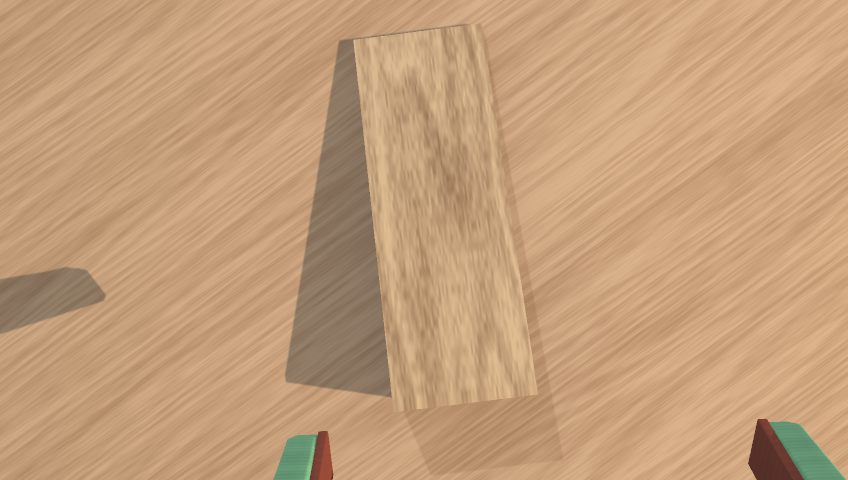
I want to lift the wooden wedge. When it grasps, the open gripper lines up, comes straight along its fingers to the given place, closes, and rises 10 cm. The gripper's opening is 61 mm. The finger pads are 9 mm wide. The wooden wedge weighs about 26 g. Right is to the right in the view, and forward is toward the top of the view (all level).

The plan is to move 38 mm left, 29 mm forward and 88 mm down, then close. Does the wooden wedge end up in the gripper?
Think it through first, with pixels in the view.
Open fingertips: [235, 262] and [464, 255]
Their height above the table: 7 mm
Way in: a finger hits the wooden wedge at [471, 291].
Answer: No
